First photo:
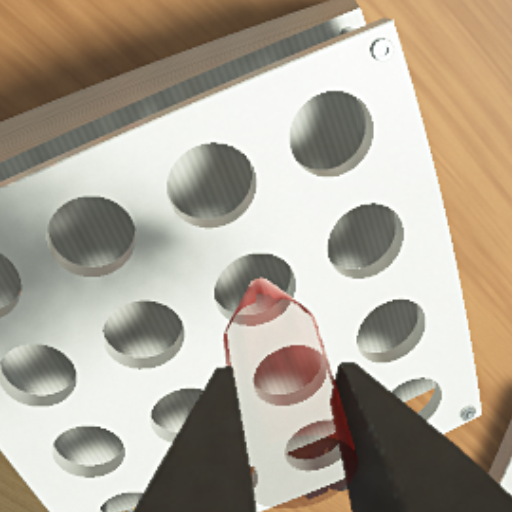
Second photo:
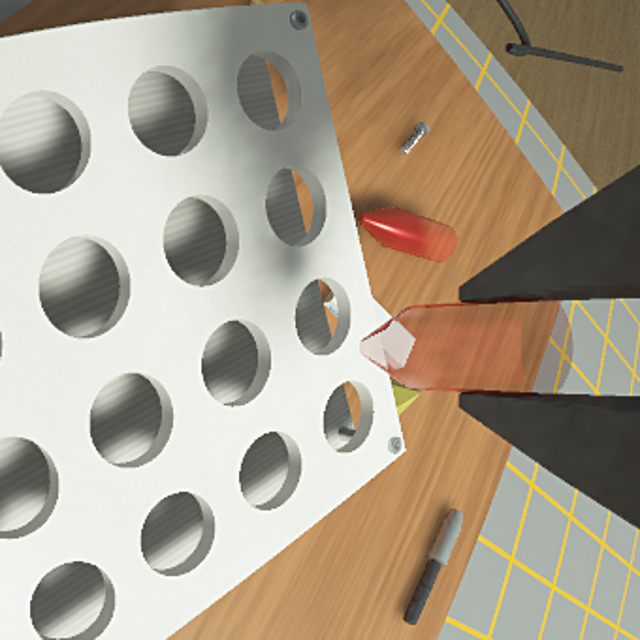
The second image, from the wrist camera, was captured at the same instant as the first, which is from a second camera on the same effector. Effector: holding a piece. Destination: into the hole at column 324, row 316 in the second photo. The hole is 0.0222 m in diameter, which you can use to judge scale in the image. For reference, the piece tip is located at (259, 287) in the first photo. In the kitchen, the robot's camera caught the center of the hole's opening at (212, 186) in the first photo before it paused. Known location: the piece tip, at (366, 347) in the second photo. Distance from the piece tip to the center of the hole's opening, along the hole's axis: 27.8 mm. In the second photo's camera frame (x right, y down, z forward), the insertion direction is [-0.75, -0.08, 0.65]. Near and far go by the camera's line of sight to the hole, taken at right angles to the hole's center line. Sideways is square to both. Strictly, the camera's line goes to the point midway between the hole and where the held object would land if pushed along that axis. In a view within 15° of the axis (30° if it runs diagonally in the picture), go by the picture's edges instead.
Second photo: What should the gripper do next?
Swing the piece's rear end 4° toward the bottom of the picture and 6° away from the viewer, pivoting on its tip. Shift the piece 6.9 mm toward the top of the picture and 12.3 mm away from the viewer. Then slide it straight in.
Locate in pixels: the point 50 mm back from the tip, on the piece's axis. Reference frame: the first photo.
(298, 471)
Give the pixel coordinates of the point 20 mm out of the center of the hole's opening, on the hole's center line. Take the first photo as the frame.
(226, 219)
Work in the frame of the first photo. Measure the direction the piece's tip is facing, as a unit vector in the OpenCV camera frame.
[0.01, -0.46, 0.89]
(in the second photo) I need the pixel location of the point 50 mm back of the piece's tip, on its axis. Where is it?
(545, 347)
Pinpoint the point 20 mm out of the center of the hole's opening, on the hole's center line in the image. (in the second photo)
(378, 320)
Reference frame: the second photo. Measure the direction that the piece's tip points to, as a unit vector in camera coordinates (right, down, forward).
[-0.68, 0.00, 0.73]
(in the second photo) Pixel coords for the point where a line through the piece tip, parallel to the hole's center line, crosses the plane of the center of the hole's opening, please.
(289, 339)
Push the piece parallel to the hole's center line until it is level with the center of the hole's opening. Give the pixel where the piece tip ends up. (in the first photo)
(235, 232)
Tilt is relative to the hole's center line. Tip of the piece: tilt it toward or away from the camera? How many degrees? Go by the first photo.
Away, 4°
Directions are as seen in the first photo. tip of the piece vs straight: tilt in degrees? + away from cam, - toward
-4°
